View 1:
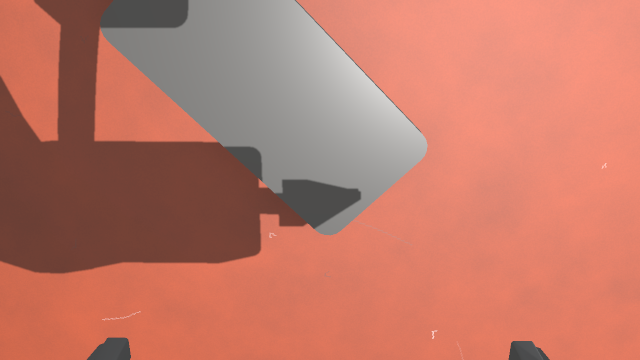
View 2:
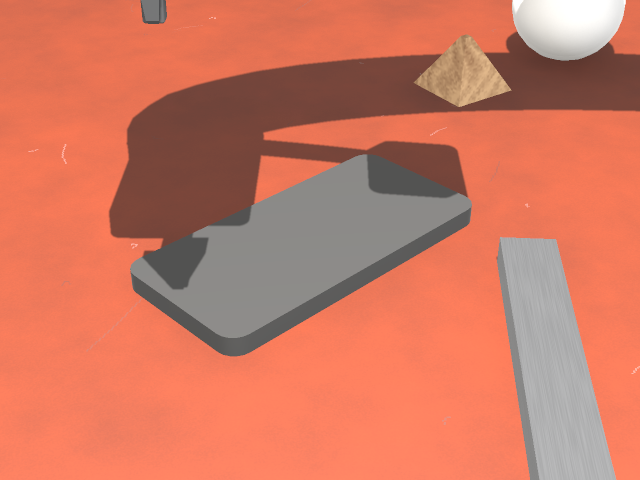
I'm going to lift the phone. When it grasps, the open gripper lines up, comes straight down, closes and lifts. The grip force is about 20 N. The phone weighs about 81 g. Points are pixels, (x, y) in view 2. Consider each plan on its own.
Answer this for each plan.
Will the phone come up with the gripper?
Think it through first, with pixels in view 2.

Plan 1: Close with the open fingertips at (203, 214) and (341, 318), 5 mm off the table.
Way in: clear.
The fingers overlap it by 4 mm from their tips.
Width at the pads: 73 mm
Once gripped, the pads press on it about 5° from head-on.
Weight: about 81 g
Center of mass: (309, 241), 26 mm horizontally from the middle of where it's gripped
The pads can hold that.
Answer: Yes.

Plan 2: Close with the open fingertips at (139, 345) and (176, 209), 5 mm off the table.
Way in: clear.
The fingers overlap it by 4 mm from their tips.
They meet a corner or a slope.
That's too steep for friction to hold.
Answer: No.

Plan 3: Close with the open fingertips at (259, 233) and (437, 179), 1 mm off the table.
Way in: a finger hits the phone at (251, 225).
Answer: No.
